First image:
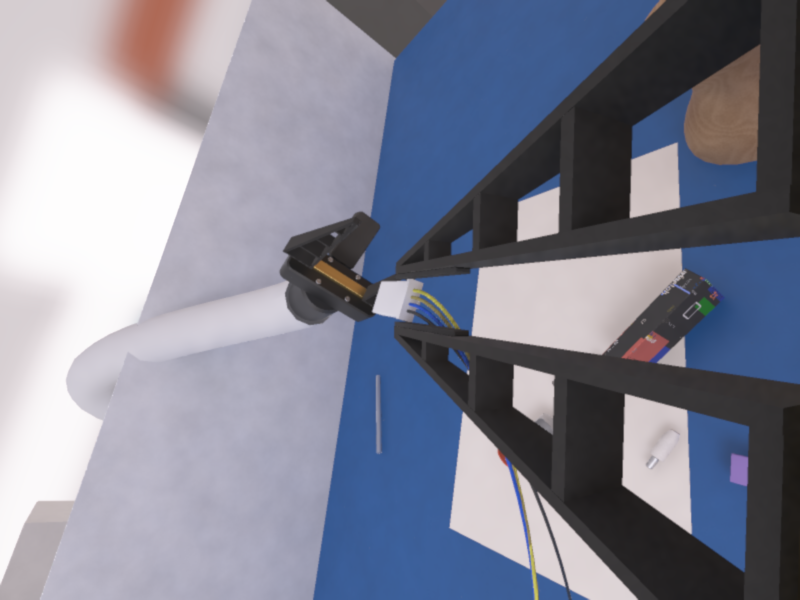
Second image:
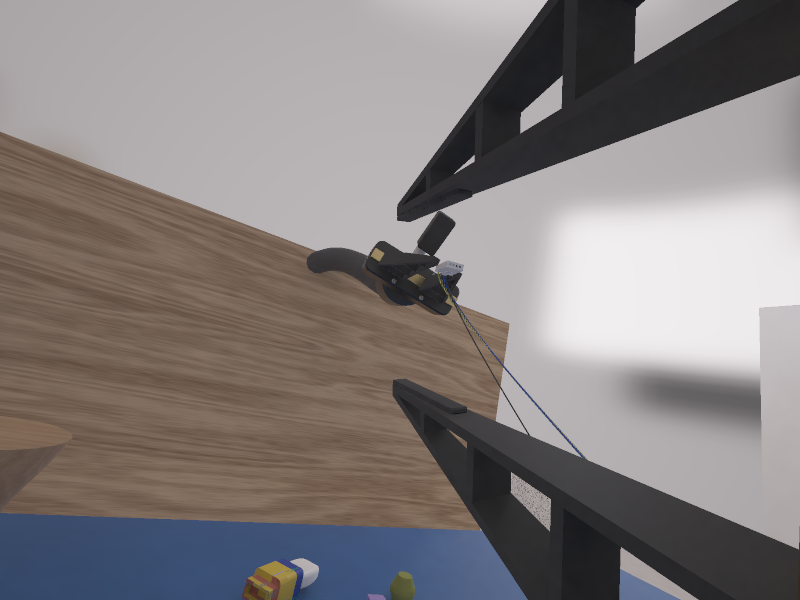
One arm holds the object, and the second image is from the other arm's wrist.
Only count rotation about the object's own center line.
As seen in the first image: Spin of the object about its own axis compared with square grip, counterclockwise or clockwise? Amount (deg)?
clockwise, 16°
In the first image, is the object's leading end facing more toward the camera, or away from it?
away
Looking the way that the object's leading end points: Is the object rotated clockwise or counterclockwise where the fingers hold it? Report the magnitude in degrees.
clockwise, 16°
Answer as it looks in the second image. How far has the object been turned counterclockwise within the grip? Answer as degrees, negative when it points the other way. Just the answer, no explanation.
+16
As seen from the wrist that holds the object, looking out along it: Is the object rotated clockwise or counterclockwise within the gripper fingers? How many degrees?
clockwise, 16°
